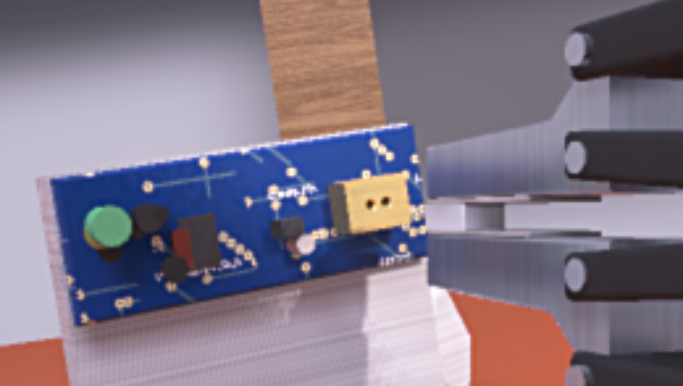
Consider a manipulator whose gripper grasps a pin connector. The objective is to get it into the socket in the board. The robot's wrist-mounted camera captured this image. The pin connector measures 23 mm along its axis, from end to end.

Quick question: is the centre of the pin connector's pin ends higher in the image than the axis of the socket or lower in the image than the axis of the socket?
Lower

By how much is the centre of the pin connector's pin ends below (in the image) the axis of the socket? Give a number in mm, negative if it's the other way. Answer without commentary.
2.7

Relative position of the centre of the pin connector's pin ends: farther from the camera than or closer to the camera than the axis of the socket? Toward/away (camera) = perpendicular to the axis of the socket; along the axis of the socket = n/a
Farther

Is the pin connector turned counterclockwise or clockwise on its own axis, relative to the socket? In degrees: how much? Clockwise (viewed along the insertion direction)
Unclear from this view: somewhere between 15.0° clockwise and 13.0° counterclockwise. A closer look or another angle would help.

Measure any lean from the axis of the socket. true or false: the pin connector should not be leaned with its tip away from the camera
true

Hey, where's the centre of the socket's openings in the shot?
(378, 203)

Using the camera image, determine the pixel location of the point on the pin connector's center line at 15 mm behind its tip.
(464, 216)

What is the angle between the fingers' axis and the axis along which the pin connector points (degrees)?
6.3

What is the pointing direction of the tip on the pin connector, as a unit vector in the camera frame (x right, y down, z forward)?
[-0.27, -0.03, 0.96]

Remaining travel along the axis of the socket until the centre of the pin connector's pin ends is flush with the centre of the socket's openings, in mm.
16.2 mm

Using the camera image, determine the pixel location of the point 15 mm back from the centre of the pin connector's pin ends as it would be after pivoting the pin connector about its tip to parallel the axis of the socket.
(473, 215)

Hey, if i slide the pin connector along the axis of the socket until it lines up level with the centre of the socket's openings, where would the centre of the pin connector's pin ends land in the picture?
(390, 216)
